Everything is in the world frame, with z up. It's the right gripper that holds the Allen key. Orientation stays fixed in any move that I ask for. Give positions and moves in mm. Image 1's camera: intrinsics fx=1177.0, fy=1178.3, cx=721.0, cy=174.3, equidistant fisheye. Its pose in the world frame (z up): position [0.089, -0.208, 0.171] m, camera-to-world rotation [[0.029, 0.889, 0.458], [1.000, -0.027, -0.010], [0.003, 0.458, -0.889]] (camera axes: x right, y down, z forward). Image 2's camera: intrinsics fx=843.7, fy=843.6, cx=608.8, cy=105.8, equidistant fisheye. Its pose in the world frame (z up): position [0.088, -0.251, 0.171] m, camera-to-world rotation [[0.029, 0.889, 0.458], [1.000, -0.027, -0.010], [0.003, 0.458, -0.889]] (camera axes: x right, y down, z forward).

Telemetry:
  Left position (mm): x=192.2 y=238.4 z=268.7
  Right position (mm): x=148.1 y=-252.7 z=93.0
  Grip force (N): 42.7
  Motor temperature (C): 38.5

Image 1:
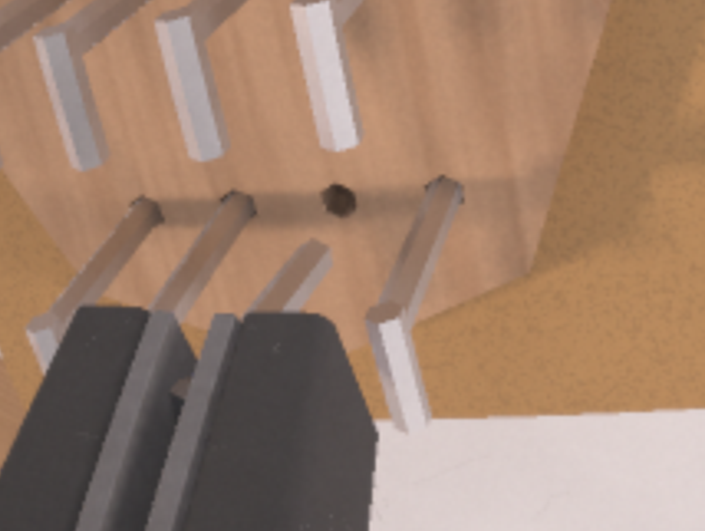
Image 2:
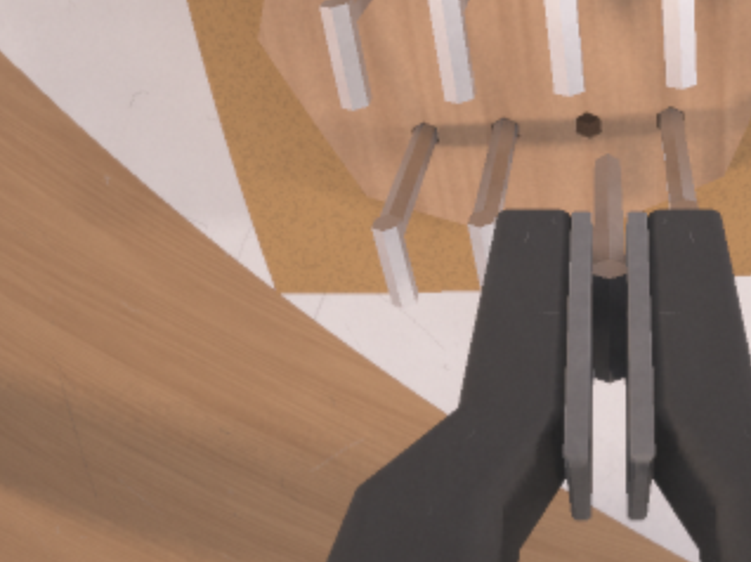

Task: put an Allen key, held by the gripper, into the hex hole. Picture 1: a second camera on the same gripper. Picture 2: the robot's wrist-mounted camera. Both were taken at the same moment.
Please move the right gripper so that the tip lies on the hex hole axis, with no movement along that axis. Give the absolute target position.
x=151.2 y=-256.0 z=93.0
